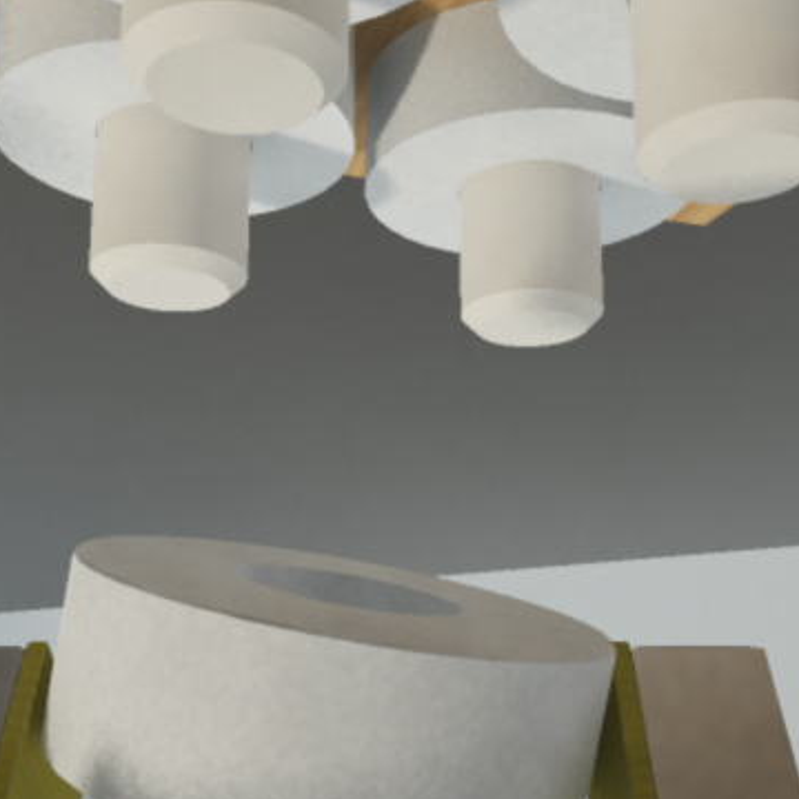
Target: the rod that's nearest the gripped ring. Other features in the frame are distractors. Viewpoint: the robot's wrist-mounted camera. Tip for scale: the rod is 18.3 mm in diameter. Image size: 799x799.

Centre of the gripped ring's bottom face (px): (348, 588)
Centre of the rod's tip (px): (235, 91)
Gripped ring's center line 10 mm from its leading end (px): (326, 708)
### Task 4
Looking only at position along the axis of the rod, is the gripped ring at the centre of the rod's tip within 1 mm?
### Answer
No
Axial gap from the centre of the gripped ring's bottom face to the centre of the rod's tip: 39 mm
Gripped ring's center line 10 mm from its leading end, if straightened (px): (347, 714)
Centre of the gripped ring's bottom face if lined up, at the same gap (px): (221, 576)
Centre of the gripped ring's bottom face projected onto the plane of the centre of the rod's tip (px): (352, 140)
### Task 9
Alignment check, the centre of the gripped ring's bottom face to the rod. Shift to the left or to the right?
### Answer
Left
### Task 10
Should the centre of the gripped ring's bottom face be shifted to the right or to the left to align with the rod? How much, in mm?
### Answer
Left, 10 mm
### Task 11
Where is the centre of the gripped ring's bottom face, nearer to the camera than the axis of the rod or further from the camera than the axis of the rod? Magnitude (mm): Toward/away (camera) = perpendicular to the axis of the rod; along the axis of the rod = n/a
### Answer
Further, 7 mm
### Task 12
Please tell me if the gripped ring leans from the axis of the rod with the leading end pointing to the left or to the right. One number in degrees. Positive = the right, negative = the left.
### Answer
9
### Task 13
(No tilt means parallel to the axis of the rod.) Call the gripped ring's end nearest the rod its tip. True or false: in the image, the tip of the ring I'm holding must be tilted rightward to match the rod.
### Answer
False
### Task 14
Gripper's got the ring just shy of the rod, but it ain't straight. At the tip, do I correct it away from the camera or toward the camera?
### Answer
Away
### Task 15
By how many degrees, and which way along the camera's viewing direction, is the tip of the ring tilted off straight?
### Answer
15° toward the camera
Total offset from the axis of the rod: 12 mm
